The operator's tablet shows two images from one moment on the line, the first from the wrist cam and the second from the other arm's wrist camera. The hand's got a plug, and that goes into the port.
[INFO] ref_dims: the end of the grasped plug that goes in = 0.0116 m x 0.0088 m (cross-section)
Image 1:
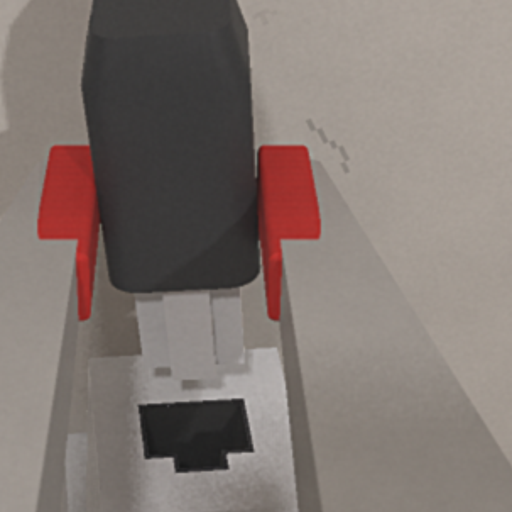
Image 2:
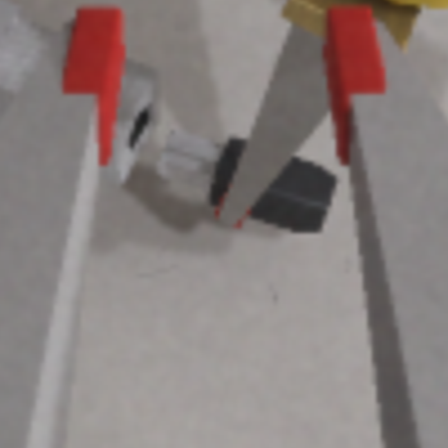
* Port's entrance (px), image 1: (195, 428)
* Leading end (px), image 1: (194, 346)
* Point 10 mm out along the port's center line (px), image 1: (201, 373)
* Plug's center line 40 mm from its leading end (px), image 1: (166, 57)
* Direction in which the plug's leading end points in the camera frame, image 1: [0.08, 0.79, 0.61]
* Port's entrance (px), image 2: (139, 128)
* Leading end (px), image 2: (165, 151)
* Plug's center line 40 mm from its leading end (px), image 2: (307, 198)
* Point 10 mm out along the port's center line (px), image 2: (173, 141)
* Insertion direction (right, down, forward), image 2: [-0.91, -0.33, 0.25]
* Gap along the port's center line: 7.8 mm
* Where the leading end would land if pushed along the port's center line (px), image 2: (139, 141)
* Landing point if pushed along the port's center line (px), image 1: (190, 388)

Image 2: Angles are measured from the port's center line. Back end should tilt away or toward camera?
toward

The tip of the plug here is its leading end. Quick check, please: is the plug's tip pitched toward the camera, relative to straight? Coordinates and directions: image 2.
Yes

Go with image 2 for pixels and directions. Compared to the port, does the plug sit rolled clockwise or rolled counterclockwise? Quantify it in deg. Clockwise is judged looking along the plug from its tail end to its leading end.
Clockwise, 7°

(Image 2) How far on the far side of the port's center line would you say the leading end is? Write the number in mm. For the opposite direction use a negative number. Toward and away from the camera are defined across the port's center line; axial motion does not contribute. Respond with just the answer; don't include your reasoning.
+4.8

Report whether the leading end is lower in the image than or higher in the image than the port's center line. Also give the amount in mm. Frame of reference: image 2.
Lower, 3.3 mm

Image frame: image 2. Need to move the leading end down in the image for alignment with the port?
No

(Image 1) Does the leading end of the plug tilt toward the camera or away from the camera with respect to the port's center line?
Toward

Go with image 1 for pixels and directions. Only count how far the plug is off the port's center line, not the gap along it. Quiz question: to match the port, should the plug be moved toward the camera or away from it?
Toward it

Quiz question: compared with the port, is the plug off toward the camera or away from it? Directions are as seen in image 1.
Away from it
